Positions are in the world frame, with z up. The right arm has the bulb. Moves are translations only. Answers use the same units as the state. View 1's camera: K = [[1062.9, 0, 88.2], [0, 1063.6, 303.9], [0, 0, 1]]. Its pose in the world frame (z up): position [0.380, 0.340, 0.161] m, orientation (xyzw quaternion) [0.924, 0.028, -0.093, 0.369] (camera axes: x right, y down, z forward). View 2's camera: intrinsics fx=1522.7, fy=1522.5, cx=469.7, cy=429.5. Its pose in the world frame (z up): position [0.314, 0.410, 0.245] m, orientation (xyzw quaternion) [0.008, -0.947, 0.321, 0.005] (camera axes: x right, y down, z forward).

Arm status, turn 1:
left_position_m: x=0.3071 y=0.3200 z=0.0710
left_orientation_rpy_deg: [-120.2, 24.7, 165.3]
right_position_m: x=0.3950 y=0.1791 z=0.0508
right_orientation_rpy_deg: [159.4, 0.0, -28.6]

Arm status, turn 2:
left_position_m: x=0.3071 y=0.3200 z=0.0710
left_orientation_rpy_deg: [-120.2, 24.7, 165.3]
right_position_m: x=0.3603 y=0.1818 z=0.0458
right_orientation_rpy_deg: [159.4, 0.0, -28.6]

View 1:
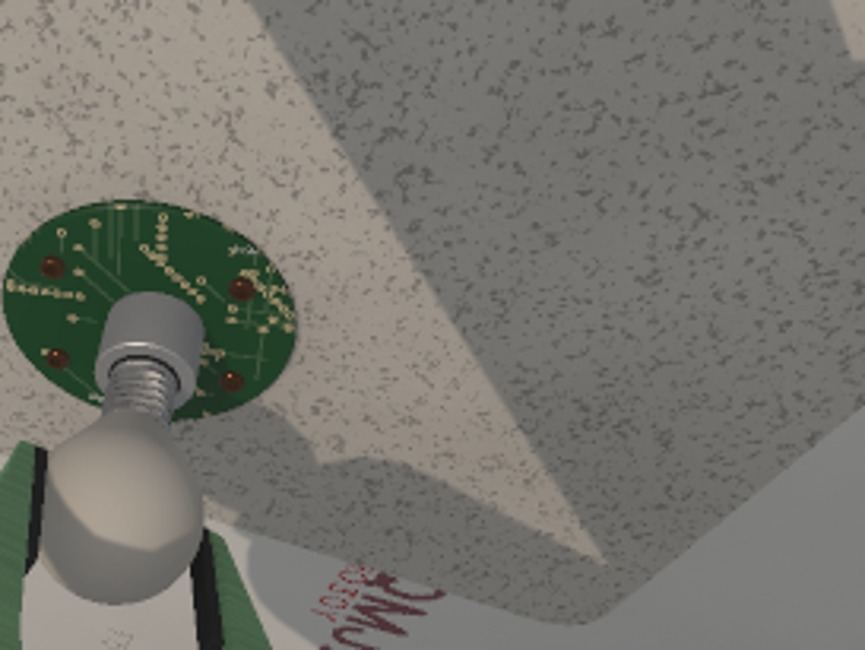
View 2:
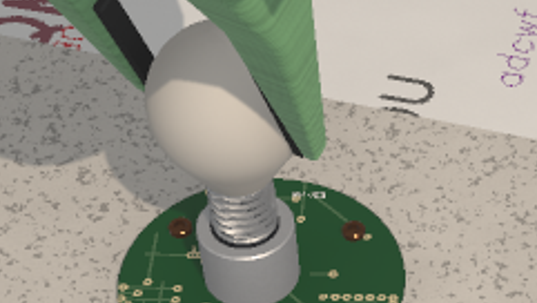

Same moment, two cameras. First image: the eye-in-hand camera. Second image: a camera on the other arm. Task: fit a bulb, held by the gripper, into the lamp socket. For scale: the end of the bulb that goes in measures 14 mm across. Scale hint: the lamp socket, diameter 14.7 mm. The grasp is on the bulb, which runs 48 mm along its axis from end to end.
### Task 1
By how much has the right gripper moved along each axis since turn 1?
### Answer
x=-0.0347 y=0.0027 z=-0.0050
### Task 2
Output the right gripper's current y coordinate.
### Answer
0.1818
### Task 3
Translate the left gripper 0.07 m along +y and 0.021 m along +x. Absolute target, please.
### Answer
x=0.3281 y=0.3900 z=0.0710
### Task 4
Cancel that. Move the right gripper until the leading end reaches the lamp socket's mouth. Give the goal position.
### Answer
x=0.3604 y=0.1820 z=0.0456
